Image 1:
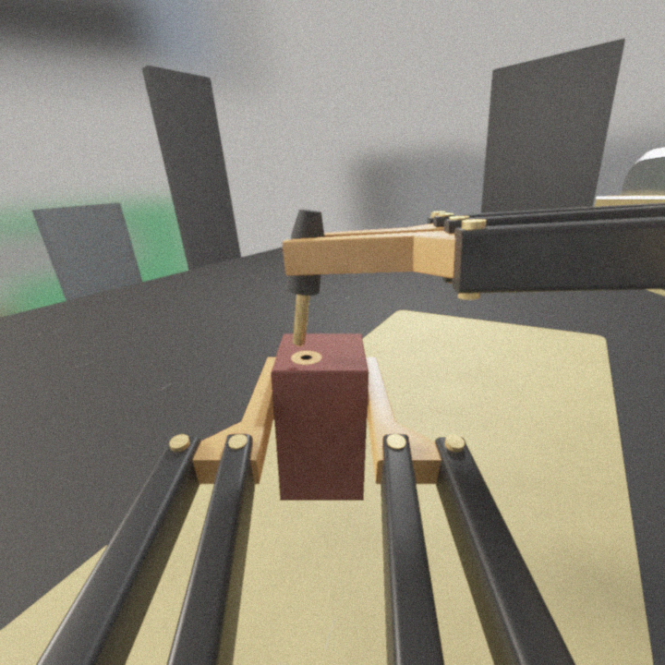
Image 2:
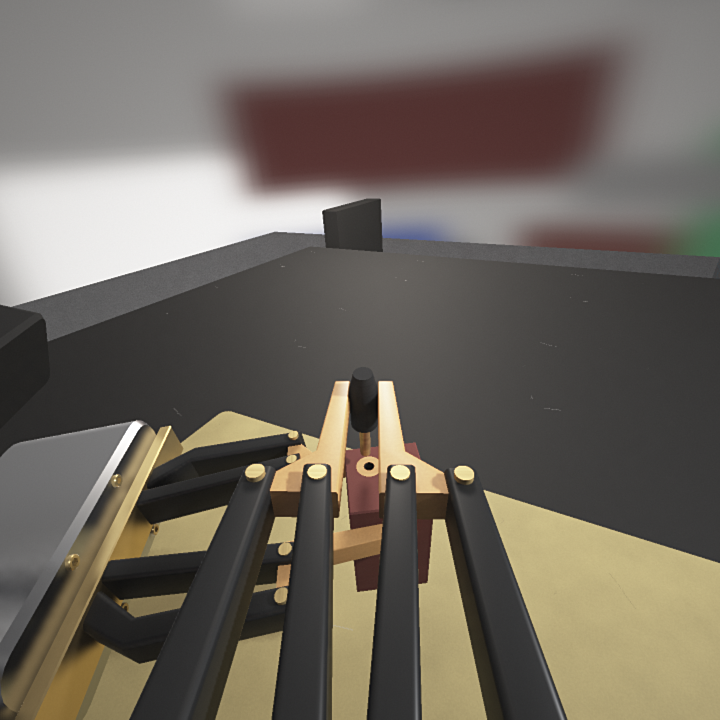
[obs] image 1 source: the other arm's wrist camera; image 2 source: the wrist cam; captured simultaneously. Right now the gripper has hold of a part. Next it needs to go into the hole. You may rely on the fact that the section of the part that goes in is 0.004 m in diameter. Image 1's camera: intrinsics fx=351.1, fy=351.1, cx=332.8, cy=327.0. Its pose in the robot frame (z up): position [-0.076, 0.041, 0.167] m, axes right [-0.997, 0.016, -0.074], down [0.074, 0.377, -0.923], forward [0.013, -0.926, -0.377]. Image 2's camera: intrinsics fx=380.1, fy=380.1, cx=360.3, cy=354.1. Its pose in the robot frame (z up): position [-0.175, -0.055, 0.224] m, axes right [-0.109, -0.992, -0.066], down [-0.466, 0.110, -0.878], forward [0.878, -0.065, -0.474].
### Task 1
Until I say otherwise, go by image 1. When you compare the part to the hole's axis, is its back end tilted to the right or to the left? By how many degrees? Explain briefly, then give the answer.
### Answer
Tip at (298, 344)
30 mm back along its center line: (306, 251)
If it were straight, that would be at (295, 251)
The difference has a component of 11.7 px to the right
At about 3.41 px/mm, that's 11.7 / 3.41 = 3.4 mm
Its back end leans asin(3.4 / 30) = 7° that way, so its tip points to the left
Answer: right, 7°
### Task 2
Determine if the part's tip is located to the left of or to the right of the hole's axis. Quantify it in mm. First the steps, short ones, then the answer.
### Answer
Tip at (298, 344), hole at (306, 357)
Gap along the axis ≈ 5.2 mm
Pushed straight in, it lands at (299, 358)
Its miss has a component of 7.0 px to the left
Scale that way ≈ 3.02 px/mm
Offset = 7.0 / 3.02 = 2.3 mm
Answer: left, 2.3 mm
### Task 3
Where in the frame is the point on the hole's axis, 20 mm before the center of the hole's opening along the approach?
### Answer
(304, 300)
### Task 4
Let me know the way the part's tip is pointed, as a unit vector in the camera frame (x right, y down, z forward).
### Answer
[-0.11, 0.93, 0.36]
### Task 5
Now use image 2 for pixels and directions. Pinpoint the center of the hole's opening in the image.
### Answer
(369, 466)
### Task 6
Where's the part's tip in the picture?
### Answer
(365, 452)
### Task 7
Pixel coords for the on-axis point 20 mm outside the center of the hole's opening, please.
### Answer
(367, 428)
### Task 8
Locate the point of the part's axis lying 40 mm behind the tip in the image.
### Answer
(362, 377)
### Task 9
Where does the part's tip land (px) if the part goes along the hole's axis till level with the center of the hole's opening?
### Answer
(365, 462)
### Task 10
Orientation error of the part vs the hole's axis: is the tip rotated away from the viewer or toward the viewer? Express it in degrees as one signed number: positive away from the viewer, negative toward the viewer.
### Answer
6
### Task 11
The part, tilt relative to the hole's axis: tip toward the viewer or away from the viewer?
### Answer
away
